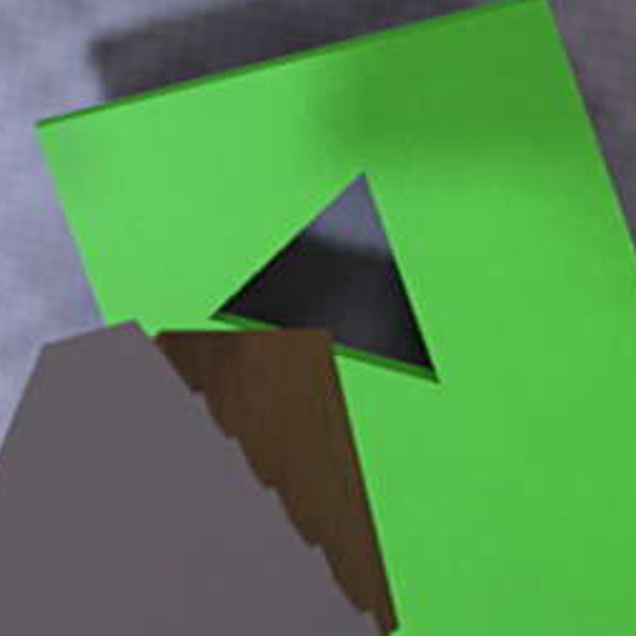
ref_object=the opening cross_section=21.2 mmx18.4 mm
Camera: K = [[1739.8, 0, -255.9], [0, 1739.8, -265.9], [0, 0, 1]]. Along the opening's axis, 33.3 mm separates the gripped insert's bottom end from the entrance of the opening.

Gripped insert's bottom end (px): [285, 482]
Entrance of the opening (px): [335, 291]
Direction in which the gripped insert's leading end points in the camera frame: [0.54, 0.27, 0.80]
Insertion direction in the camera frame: [0.30, -0.14, 0.94]
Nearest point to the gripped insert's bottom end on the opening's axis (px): [346, 489]
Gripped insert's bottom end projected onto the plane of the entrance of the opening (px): [286, 287]

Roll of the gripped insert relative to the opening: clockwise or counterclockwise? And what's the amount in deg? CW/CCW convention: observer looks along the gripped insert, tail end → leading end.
Clockwise, 1°

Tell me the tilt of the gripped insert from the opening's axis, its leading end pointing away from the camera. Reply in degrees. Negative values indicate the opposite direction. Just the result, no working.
25

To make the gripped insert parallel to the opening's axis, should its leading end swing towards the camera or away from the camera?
Towards

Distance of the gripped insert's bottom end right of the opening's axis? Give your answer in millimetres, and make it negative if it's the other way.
-4

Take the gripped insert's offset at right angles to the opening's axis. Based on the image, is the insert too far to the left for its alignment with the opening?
Yes
